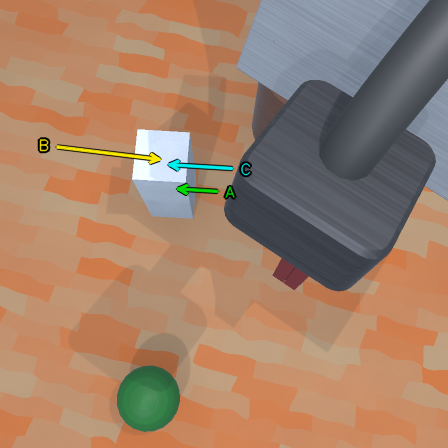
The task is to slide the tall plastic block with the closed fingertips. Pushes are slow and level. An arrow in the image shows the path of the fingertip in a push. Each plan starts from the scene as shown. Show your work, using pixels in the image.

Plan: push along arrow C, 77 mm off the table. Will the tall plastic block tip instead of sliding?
Center of mass: [168, 179]
Path: [231, 168] to [170, 164]
The push is 77 mm up, and the edge of the base is 16 mm past the center of mass.
Tipping takes table friction over about 0.2, and most tables have more.
Answer: Yes

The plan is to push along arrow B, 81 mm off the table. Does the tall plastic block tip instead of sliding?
Center of mass: [168, 179]
Path: [57, 147] to [158, 159]
The push is 81 mm up, and the edge of the base is 16 mm past the center of mass.
Tipping takes table friction over about 0.2, and most tables have more.
Answer: Yes.
